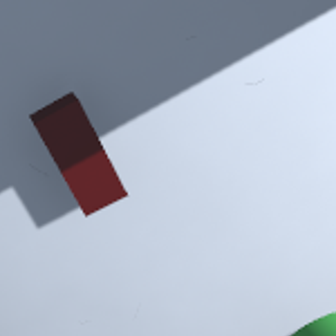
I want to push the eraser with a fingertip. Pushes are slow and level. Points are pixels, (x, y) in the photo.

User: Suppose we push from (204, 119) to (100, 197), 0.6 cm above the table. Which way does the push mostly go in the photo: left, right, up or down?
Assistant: left

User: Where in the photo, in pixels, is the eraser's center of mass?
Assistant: (79, 155)

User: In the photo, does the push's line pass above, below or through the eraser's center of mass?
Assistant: Below it

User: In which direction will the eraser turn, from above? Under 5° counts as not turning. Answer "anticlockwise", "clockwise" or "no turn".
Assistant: clockwise
